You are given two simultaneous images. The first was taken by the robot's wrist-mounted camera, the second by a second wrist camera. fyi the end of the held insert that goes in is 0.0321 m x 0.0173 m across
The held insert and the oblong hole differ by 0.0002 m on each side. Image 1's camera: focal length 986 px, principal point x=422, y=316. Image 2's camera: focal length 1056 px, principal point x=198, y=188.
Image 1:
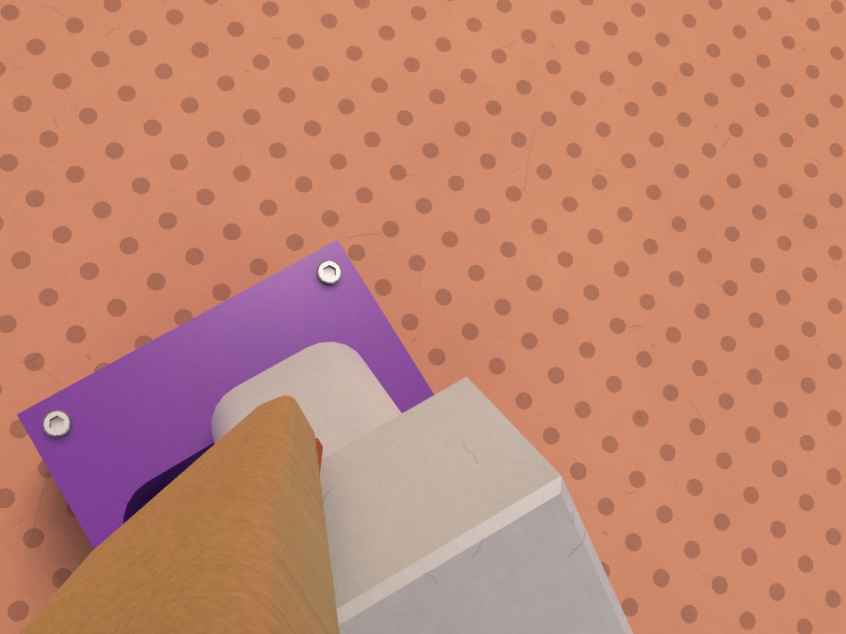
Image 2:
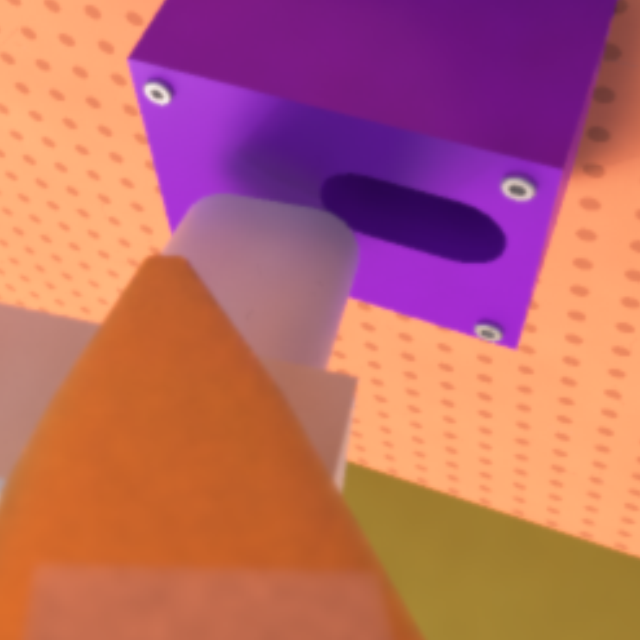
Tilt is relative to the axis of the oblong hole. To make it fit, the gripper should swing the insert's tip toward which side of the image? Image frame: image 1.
Right
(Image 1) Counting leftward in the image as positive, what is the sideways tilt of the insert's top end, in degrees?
-7.8°
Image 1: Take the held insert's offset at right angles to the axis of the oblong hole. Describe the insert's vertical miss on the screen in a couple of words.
Too far up
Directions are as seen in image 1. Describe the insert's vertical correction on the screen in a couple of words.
Move it down
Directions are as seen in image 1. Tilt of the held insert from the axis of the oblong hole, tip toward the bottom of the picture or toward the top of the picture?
up
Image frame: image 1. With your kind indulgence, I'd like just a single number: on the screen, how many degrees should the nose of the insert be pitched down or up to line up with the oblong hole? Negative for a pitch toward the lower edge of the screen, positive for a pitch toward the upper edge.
-30.1°
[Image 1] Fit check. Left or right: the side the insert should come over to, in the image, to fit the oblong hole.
Left
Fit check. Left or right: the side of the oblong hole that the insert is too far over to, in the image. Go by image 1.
Right
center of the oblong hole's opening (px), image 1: x=206, y=500
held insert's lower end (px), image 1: x=291, y=403
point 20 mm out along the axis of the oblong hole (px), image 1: x=204, y=494
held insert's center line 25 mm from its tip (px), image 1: x=318, y=459
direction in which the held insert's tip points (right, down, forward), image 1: [-0.30, -0.30, 0.91]
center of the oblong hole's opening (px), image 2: x=410, y=219
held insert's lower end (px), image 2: x=268, y=244
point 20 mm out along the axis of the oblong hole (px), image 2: x=371, y=315
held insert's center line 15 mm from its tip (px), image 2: x=249, y=285
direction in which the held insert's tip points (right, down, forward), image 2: [0.27, -0.40, 0.88]
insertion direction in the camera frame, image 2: [0.41, -0.76, 0.50]
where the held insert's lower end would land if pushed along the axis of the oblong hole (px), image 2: x=287, y=206
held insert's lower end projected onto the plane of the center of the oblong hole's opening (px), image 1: x=288, y=409
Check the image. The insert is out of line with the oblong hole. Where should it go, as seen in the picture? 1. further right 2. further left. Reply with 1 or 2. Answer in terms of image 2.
1
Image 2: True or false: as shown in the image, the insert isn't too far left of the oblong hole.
False
